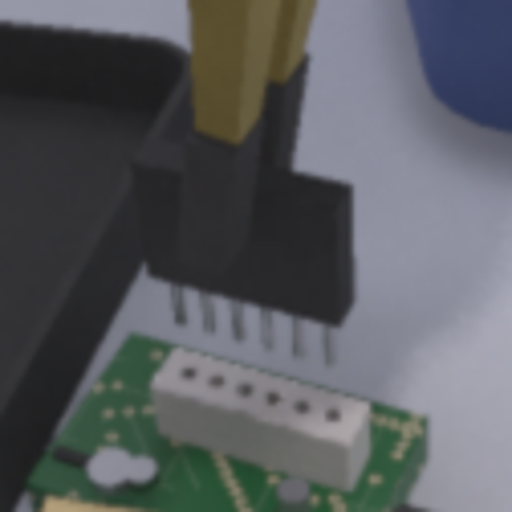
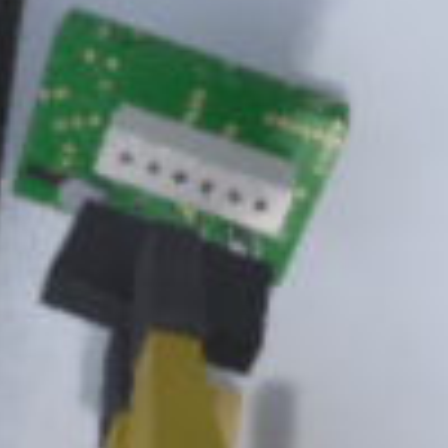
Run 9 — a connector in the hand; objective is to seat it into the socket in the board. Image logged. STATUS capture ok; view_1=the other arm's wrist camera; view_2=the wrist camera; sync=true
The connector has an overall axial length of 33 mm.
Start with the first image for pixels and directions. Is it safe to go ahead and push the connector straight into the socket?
Yes. It's lined up and straight, so slide it straight in.

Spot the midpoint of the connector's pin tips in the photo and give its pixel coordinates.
(255, 341)

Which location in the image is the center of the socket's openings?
(259, 393)

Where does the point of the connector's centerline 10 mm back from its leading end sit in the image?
(250, 294)

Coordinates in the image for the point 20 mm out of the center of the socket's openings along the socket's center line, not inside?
(251, 301)

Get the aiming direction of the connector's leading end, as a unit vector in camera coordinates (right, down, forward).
[0.06, 0.67, 0.74]

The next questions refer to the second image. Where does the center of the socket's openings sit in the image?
(193, 183)

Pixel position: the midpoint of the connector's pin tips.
(184, 212)

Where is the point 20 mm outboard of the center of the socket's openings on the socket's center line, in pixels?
(177, 240)

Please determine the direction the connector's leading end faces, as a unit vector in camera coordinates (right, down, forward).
[0.20, -0.29, 0.93]

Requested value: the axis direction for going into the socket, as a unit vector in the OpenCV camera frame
[0.19, -0.29, 0.94]

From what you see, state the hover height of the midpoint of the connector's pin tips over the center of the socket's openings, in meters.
0.0113

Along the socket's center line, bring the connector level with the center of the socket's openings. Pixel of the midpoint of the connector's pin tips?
(193, 182)

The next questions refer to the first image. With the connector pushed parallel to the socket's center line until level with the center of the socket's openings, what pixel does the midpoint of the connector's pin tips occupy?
(259, 392)
